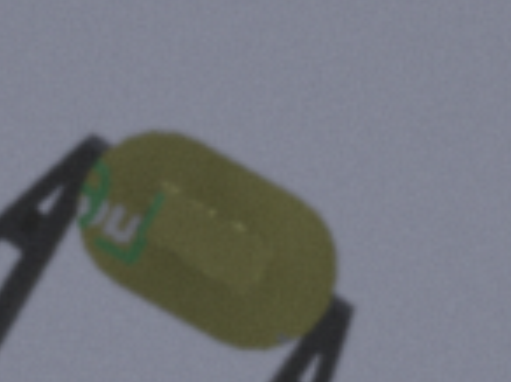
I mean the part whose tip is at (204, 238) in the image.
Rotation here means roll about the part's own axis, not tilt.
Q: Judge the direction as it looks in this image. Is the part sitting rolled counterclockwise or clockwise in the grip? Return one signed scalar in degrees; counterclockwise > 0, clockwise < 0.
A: 4
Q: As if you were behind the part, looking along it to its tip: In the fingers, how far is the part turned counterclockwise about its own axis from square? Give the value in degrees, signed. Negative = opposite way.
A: -4
